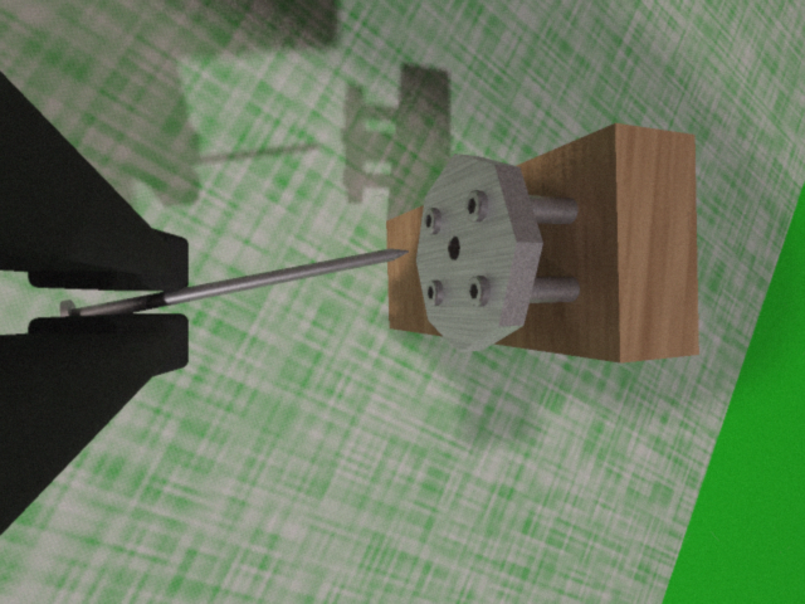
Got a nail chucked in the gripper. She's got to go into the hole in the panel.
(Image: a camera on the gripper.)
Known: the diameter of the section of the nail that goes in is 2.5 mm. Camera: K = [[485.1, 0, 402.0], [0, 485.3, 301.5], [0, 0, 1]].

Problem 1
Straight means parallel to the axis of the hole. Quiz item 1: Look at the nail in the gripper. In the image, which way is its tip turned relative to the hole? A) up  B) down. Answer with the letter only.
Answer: A
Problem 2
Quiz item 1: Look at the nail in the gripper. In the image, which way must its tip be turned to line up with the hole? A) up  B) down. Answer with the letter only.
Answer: B
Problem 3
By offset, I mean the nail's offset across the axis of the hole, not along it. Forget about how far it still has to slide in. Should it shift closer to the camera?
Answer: Yes
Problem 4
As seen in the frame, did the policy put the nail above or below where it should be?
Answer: Below
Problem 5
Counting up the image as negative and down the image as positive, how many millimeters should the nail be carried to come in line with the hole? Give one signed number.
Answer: -0.7 mm
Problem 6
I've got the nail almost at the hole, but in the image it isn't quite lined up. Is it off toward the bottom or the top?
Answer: bottom
